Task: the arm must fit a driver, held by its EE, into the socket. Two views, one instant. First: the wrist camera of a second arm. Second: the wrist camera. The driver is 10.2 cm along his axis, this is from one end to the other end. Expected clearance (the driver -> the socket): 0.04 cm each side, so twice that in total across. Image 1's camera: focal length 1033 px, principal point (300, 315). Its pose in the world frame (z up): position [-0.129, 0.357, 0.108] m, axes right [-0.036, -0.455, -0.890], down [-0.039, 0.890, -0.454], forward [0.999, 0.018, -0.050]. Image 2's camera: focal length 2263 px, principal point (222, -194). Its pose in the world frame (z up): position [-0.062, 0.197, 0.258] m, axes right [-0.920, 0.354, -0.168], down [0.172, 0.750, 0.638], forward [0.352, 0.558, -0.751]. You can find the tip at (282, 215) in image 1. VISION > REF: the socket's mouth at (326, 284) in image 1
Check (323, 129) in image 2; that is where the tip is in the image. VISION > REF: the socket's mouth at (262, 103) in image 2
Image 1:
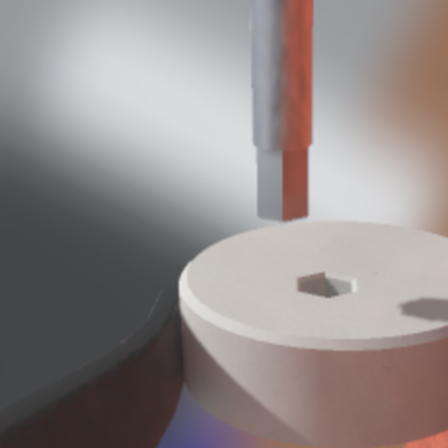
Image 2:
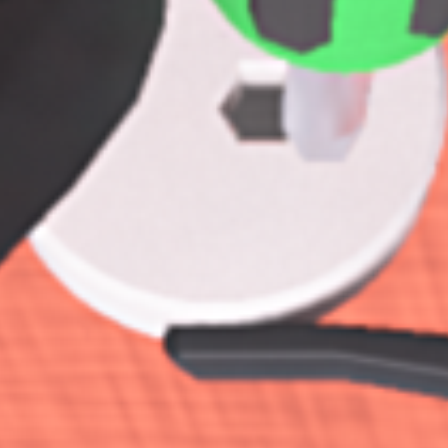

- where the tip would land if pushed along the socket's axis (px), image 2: (320, 162)
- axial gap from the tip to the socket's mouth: 12.8 mm
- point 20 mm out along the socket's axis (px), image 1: (328, 151)
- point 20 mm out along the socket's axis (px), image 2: (262, 44)
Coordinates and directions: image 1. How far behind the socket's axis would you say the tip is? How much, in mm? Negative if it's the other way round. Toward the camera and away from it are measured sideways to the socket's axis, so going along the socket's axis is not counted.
-6.2
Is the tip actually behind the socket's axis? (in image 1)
no
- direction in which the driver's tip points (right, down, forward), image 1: [0.00, 0.91, 0.41]
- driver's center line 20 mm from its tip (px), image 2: (329, 68)
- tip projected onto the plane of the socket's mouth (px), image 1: (283, 301)
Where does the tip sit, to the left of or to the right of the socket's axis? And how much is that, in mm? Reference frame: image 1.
6.3 mm left
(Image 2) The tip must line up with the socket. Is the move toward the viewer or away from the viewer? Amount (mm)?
6.1 mm away
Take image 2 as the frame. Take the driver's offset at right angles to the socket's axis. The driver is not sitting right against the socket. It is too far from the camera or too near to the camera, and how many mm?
Too near to the camera, by 6.1 mm.
